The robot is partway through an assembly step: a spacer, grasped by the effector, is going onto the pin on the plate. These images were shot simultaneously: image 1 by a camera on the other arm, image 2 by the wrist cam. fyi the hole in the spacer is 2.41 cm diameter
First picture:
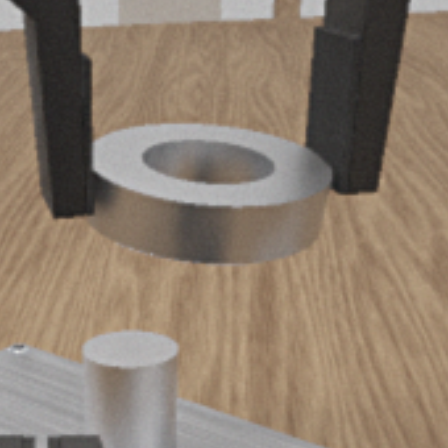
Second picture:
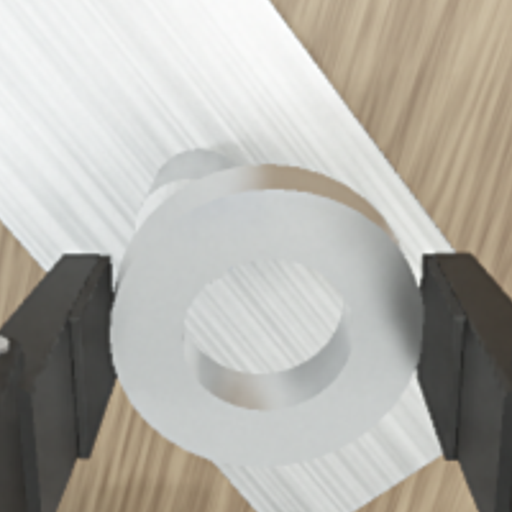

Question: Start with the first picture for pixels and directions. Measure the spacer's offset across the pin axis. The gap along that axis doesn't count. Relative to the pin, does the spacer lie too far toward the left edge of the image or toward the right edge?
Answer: It lies too far toward the right edge.
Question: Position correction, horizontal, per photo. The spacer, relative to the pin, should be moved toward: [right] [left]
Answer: Left
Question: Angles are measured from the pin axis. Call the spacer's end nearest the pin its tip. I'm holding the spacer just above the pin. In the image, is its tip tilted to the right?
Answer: No
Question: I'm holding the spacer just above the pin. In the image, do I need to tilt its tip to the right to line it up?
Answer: Yes
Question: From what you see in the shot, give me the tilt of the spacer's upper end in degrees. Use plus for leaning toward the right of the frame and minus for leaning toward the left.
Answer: 6°
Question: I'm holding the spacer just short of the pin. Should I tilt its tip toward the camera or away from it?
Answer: Toward the camera.
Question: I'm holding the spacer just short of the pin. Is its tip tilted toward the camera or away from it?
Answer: Away from the camera.
